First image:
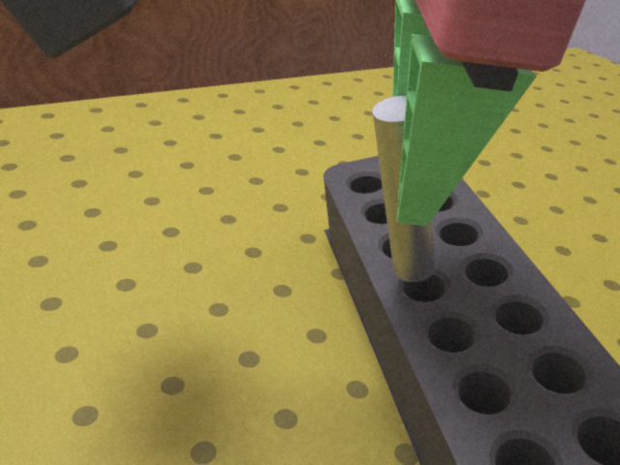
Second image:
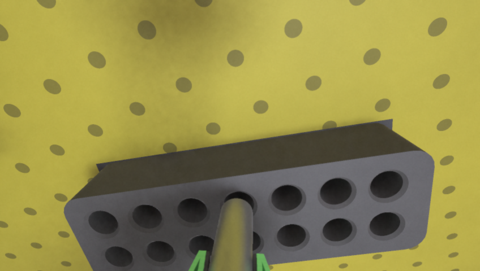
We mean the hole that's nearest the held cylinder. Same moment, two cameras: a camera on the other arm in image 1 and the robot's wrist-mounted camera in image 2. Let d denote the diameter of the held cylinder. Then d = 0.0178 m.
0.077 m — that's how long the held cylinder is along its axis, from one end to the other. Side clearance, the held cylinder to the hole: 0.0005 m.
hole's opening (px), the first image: (424, 283)
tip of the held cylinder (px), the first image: (414, 267)
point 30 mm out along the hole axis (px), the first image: (425, 230)
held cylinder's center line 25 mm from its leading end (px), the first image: (409, 222)
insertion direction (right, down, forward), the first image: [0.10, 0.79, 0.60]
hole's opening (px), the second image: (238, 206)
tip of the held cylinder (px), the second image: (236, 212)
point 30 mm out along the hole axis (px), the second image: (237, 244)
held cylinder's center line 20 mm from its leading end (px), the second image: (234, 236)
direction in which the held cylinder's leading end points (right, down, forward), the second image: [0.05, -0.29, 0.96]
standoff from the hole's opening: 11.3 mm
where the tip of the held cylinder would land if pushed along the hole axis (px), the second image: (237, 200)
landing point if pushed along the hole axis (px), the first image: (414, 286)

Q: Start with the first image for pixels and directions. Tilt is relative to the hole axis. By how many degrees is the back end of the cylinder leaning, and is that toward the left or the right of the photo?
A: 4.2°, toward the left.

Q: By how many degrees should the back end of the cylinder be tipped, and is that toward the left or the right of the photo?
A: 4.2°, toward the right.

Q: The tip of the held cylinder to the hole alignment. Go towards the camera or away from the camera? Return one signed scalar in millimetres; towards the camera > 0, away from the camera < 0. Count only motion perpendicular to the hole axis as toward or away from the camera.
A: -1.8

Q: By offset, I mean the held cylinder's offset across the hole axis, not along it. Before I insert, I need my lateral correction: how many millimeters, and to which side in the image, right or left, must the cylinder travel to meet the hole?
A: 4.4 mm, right

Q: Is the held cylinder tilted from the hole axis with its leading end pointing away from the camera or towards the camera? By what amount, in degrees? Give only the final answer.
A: 2.8 deg away

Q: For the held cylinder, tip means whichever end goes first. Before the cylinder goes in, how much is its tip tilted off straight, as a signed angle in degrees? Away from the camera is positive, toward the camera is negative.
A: +2.8°

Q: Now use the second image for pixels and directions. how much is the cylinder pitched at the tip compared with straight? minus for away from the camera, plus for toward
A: -4.6°

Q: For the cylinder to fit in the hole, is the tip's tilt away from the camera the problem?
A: Yes
